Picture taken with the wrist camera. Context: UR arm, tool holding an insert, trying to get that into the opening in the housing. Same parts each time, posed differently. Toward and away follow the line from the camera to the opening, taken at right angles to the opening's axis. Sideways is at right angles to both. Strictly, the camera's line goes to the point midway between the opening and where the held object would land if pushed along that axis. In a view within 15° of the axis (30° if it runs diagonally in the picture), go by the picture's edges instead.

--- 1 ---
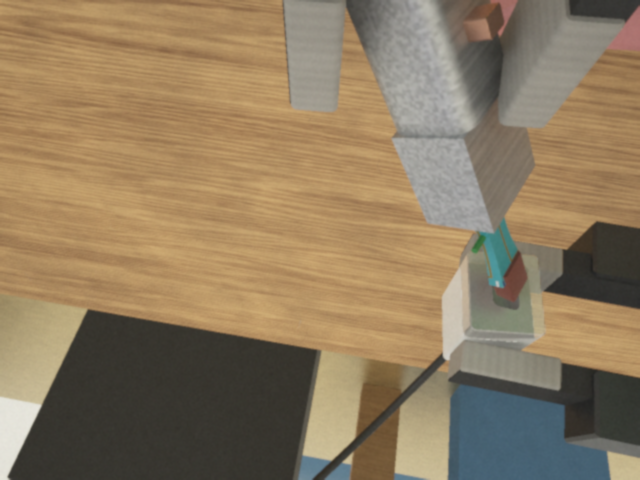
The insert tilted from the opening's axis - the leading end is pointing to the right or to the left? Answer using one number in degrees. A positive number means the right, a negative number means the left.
+24
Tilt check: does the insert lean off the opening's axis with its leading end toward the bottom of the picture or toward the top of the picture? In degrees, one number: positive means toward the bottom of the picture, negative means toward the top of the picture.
+23
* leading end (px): (511, 287)
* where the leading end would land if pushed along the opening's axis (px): (507, 292)

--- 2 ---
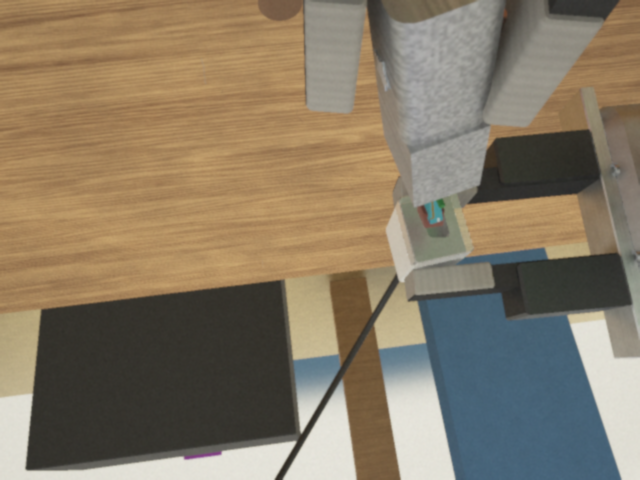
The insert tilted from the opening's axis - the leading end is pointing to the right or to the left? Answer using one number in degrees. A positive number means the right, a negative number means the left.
+10
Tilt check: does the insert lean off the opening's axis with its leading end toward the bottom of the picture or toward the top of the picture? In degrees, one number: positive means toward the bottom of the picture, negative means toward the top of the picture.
+9
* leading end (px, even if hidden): (429, 215)
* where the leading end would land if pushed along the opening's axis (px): (423, 225)

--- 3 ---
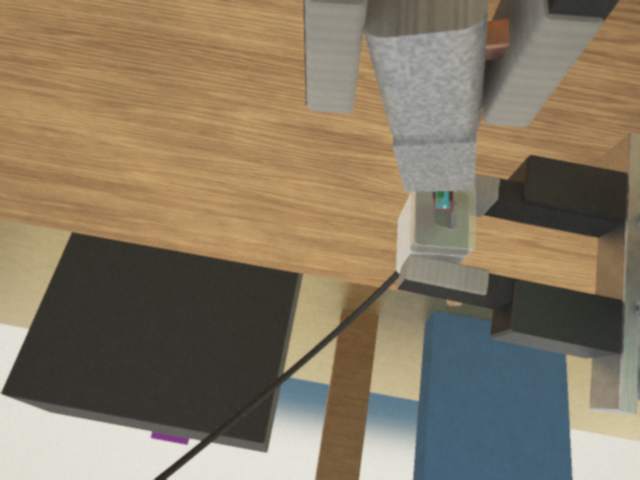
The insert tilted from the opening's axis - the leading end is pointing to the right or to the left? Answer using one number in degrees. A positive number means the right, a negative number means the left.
+15
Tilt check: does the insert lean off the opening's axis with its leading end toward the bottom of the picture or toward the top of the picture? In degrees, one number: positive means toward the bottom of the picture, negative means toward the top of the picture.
+1
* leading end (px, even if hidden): (443, 199)
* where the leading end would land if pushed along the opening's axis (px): (437, 208)

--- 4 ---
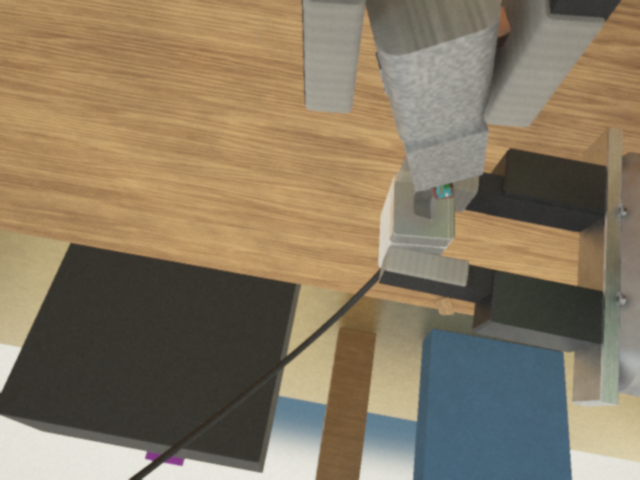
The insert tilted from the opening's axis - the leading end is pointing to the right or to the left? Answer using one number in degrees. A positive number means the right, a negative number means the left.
+11
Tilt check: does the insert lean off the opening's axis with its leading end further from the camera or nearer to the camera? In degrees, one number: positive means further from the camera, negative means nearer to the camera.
+12
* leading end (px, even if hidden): (440, 187)
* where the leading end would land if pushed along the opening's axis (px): (435, 196)

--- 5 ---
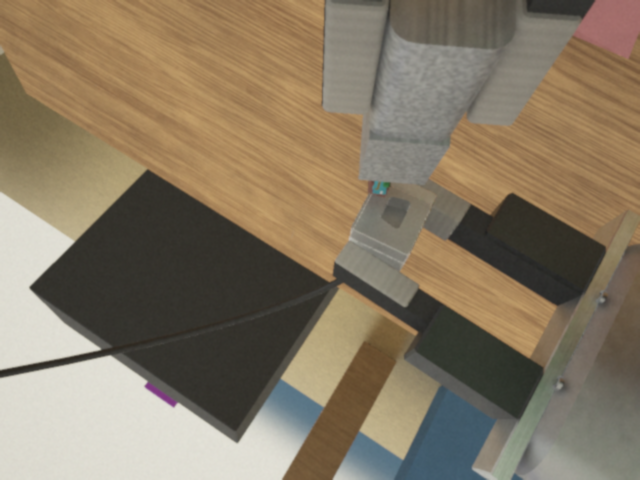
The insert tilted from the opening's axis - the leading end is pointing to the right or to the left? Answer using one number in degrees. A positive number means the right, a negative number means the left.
-2
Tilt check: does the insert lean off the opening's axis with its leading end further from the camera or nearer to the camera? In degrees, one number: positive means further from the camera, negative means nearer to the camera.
+6
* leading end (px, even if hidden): (377, 183)
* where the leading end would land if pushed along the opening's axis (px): (377, 184)
